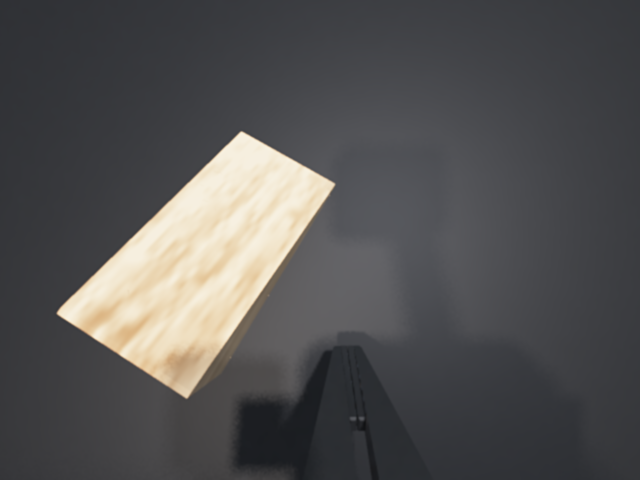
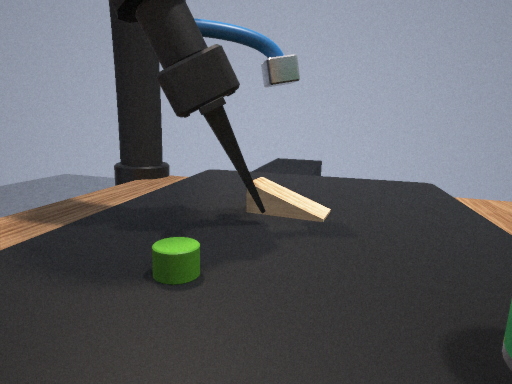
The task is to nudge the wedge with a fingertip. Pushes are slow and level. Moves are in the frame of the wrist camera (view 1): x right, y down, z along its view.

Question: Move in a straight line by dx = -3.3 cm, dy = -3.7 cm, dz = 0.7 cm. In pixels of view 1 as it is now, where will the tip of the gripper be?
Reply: (254, 242)

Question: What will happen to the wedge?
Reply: It slides, and turns counterclockwise by about 25° (seen from above).

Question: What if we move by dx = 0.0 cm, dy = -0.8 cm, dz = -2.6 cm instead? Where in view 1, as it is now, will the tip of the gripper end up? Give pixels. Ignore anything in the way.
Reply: (354, 353)
